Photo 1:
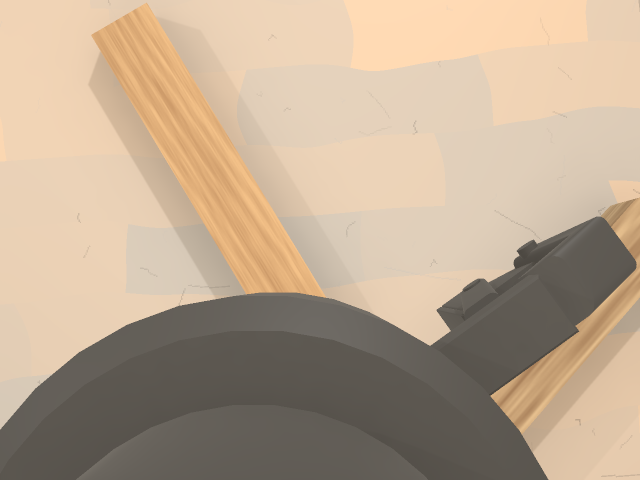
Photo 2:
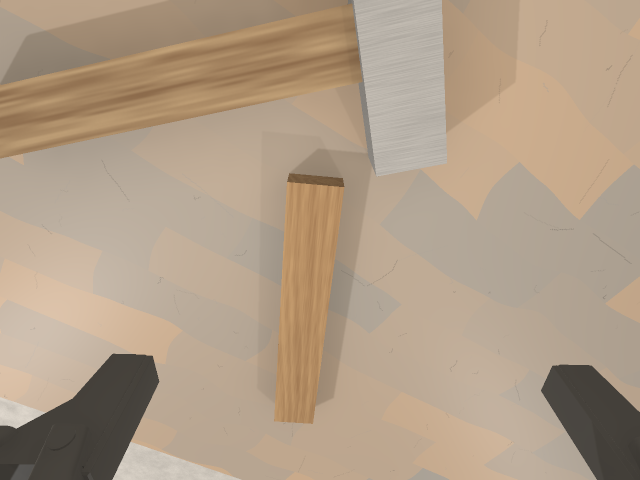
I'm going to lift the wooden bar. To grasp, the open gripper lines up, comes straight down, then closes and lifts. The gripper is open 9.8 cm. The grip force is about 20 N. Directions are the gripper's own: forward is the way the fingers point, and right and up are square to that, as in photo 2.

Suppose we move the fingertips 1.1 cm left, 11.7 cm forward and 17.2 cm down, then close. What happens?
It's held firmly, and lifts cleanly.

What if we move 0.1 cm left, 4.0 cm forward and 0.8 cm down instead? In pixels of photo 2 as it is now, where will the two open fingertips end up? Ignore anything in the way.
(202, 296) and (475, 303)

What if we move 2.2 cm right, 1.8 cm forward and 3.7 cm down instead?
(263, 403) and (547, 410)
